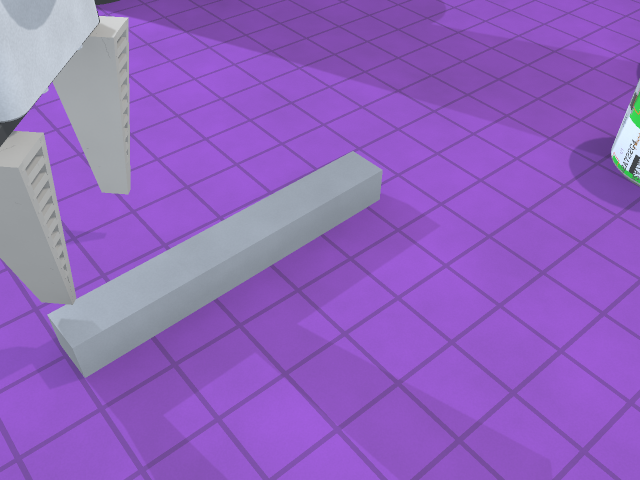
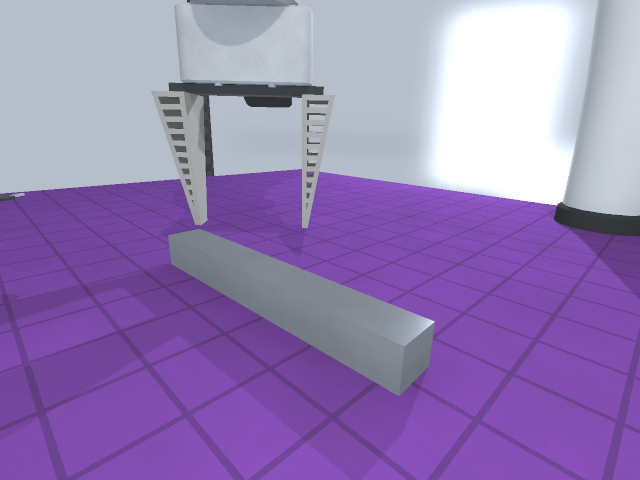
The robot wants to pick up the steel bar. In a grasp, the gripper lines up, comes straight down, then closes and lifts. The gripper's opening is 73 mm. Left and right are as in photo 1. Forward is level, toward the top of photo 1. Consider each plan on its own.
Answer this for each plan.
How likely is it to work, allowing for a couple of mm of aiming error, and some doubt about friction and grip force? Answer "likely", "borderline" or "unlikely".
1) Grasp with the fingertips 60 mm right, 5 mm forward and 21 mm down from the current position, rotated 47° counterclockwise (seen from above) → likely
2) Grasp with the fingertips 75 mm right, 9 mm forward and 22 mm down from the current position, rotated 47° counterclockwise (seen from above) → likely
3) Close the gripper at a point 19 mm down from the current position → unlikely
